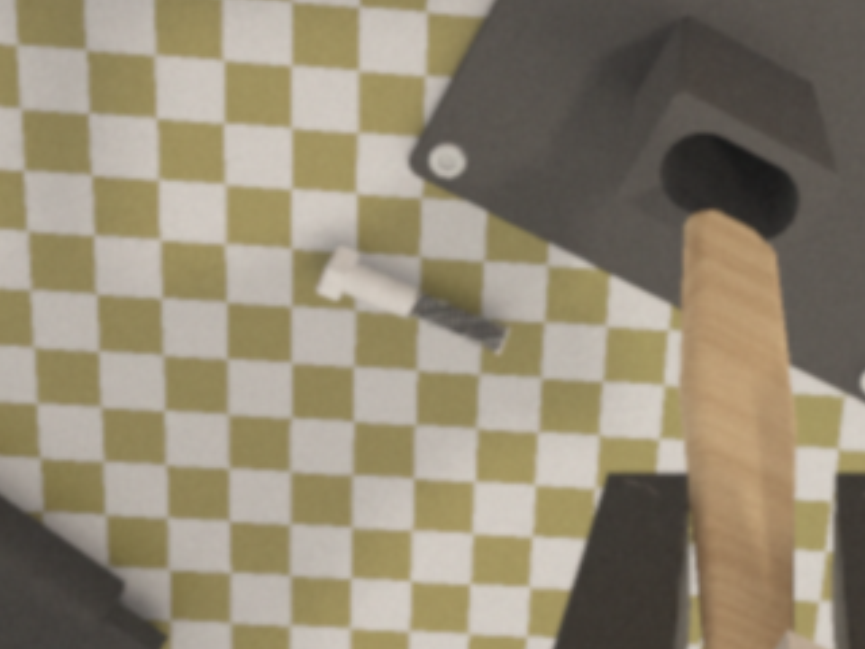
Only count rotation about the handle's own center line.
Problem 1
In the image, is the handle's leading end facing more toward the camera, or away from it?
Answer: Away
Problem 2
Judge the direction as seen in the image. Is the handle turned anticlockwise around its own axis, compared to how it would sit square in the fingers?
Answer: No
